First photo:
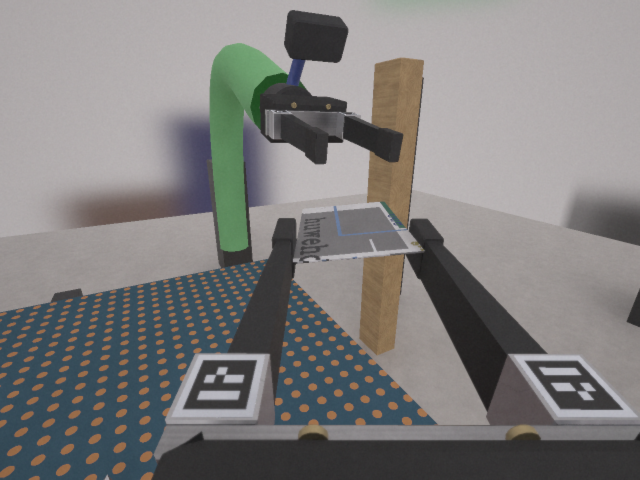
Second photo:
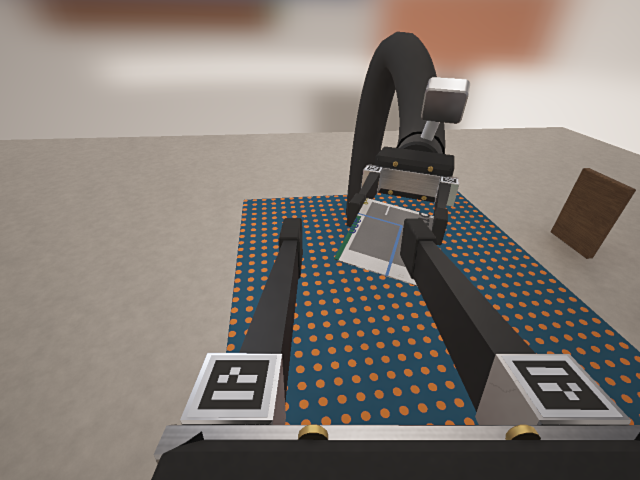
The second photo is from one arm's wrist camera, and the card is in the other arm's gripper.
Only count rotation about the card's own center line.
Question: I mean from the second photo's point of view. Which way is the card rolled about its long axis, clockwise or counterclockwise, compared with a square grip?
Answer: clockwise

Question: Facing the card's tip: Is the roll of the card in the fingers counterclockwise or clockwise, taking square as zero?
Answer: clockwise
